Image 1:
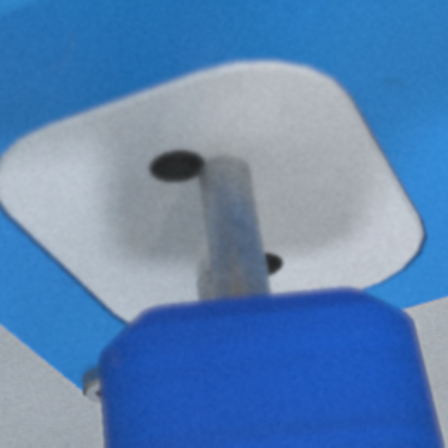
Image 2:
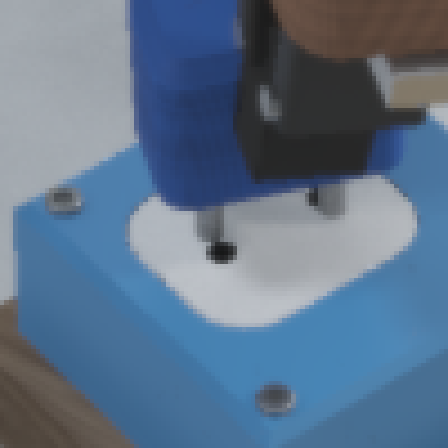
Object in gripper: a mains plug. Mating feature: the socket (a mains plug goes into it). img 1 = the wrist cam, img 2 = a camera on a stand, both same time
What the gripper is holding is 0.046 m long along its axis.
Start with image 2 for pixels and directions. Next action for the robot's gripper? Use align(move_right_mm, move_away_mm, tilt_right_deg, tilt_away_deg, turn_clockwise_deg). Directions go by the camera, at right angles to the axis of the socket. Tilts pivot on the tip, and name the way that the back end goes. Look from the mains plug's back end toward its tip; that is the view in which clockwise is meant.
align(0.1, 0.0, 2, 1, -24)
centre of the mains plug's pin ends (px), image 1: (220, 225)
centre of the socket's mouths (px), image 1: (220, 219)
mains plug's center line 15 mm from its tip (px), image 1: (244, 382)
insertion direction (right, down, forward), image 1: [-0.09, -0.75, 0.66]
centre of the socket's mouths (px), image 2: (272, 224)
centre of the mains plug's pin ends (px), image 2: (271, 222)
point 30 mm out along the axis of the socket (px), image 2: (274, 78)
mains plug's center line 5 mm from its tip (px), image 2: (270, 199)
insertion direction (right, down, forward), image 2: [-0.05, 0.65, 0.76]
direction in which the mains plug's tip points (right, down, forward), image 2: [-0.02, 0.63, 0.77]
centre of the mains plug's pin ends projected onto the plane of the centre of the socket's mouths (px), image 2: (271, 225)
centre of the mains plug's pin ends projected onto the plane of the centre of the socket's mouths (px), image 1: (219, 219)
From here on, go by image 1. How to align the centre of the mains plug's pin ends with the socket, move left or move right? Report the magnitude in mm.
0 mm
